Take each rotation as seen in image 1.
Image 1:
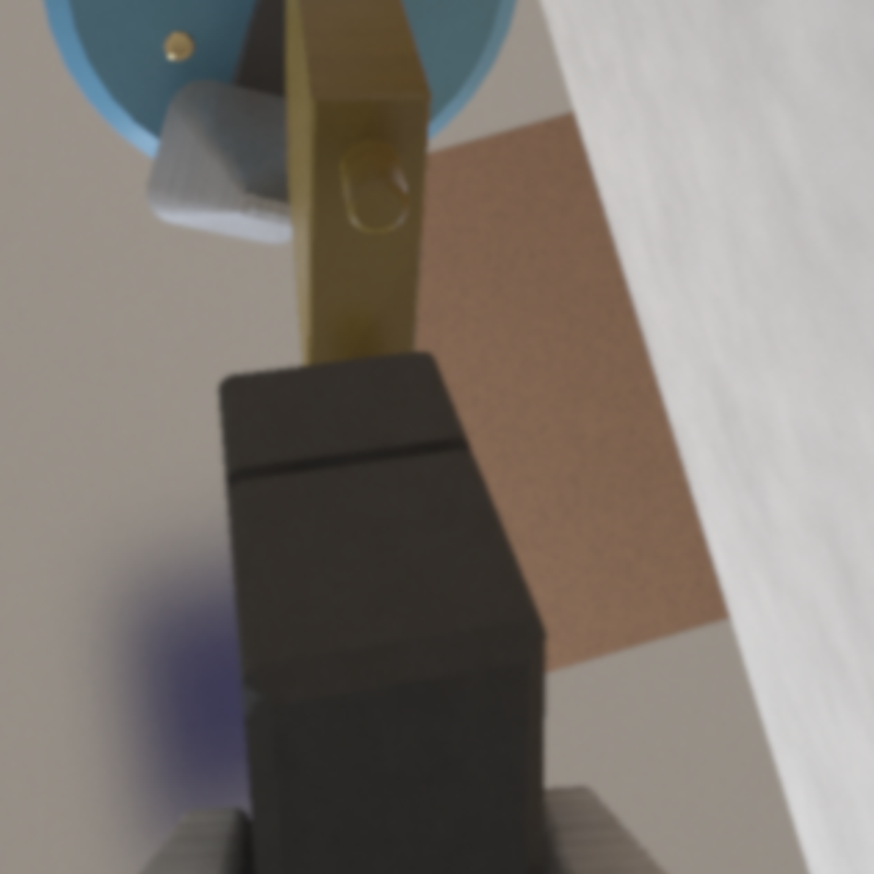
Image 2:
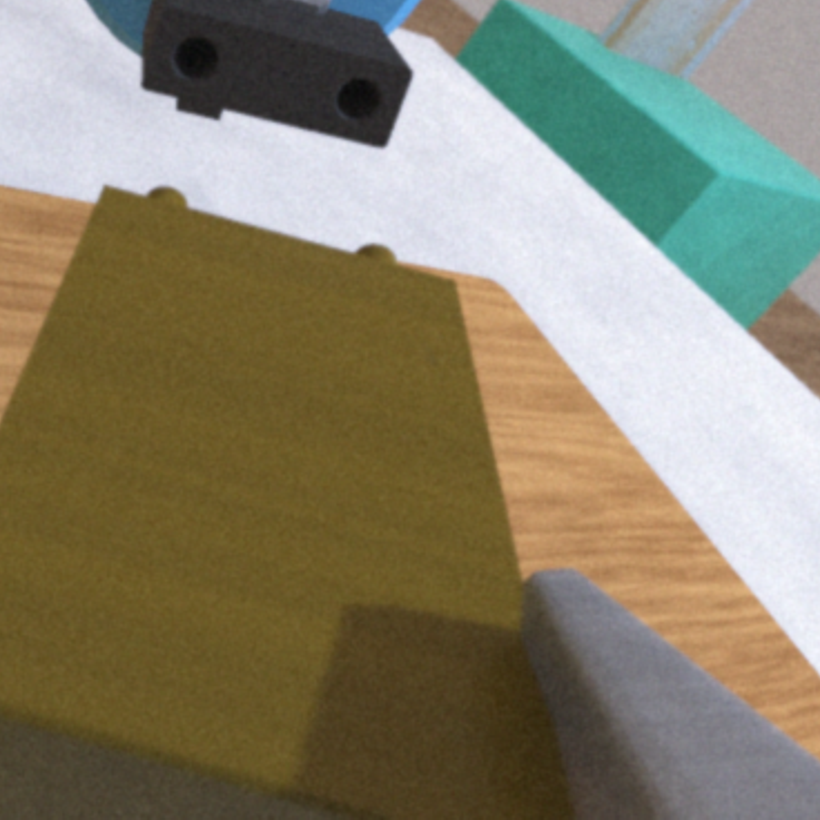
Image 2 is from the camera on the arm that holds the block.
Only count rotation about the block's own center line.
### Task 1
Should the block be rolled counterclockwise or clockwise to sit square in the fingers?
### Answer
clockwise
